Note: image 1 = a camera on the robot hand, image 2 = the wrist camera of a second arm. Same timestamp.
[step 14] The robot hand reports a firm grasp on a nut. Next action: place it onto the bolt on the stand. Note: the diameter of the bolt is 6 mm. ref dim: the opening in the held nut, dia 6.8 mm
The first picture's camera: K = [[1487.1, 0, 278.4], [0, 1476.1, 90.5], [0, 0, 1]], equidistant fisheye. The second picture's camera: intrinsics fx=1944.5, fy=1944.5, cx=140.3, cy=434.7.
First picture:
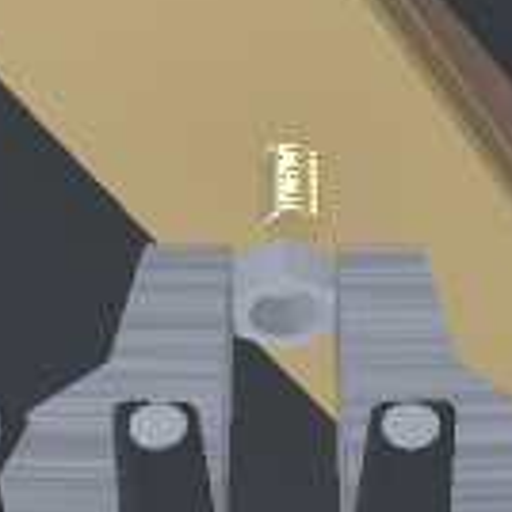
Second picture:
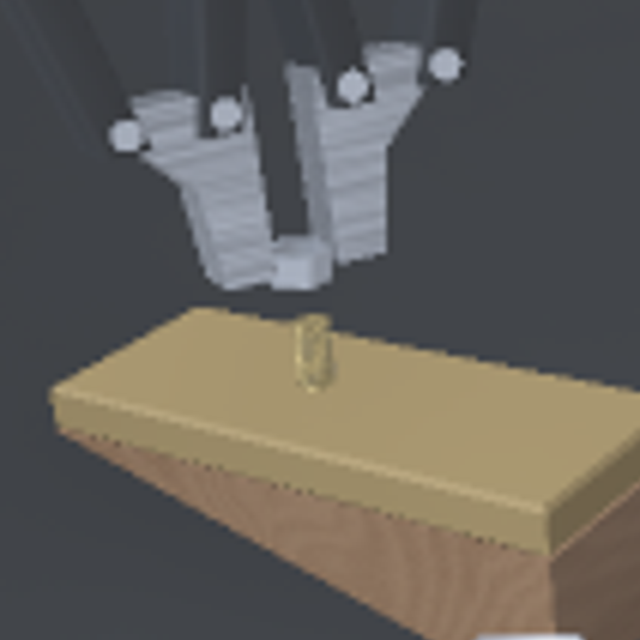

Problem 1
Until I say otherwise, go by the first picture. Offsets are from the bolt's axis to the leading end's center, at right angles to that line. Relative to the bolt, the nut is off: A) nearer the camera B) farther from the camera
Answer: A

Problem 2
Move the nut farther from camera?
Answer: Yes

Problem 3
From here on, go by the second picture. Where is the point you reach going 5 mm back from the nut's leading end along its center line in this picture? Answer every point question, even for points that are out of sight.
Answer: (296, 248)

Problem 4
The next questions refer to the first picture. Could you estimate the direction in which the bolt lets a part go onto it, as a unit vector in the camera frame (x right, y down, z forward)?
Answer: [0.00, -0.66, 0.76]

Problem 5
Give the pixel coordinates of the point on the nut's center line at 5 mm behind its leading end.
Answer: (285, 312)

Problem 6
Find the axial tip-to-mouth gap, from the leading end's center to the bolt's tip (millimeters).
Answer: 7 mm

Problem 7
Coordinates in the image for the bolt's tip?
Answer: (291, 230)

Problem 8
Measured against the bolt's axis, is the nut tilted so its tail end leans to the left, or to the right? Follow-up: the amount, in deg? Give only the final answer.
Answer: Right, 4 deg

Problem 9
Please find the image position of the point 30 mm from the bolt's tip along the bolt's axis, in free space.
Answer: (293, 475)

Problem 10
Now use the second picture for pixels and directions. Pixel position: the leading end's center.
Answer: (297, 279)

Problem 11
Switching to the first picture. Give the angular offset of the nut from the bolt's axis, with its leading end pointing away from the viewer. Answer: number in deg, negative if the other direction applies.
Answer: 0

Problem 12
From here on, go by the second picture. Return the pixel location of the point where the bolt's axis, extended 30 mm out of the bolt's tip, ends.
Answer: (289, 137)

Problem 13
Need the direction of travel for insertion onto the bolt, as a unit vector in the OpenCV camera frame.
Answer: [0.14, 0.90, 0.42]

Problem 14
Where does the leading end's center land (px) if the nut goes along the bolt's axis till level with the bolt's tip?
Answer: (302, 320)

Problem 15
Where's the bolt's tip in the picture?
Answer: (310, 321)

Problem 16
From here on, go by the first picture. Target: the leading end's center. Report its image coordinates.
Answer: (281, 274)

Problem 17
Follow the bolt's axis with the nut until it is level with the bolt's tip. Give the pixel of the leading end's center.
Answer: (281, 222)

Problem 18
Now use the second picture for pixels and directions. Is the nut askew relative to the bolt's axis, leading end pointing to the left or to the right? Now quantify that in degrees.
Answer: Left, 4 deg
